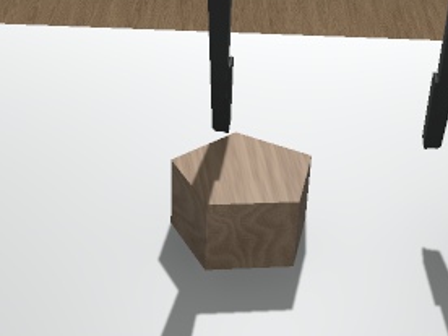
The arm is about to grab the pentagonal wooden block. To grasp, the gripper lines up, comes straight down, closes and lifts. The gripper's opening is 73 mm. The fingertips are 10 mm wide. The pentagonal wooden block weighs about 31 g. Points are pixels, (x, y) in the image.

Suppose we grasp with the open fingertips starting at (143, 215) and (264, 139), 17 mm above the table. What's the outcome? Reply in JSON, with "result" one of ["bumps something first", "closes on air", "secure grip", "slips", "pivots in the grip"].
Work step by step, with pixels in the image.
Way in: clear.
The fingers overlap it by 12 mm from their tips.
Width at the pads: 37 mm
Once gripped, the pads press on it about 20° from head-on.
Weight: about 31 g
Center of mass: (243, 202), 20 mm horizontally from the middle of where it's gripped
The pads can hold that.
Answer: {"result": "secure grip"}
